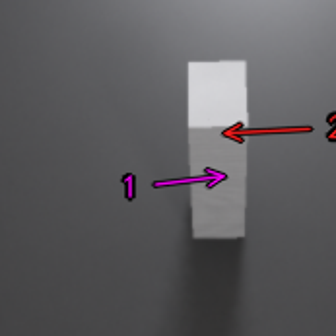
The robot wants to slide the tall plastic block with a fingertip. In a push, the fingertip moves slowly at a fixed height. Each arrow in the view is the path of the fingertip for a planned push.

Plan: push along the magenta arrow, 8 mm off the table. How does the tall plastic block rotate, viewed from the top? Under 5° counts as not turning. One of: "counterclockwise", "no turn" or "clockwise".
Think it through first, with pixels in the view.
The push goes from (155, 184) to (223, 176).
In the view, it goes mostly right.
The center of mass is at (217, 154). Projected to the push's height, it's at (218, 198).
The push's line passes above the center of mass.
Pushing right, above the center of mass, turns it clockwise.
Answer: clockwise
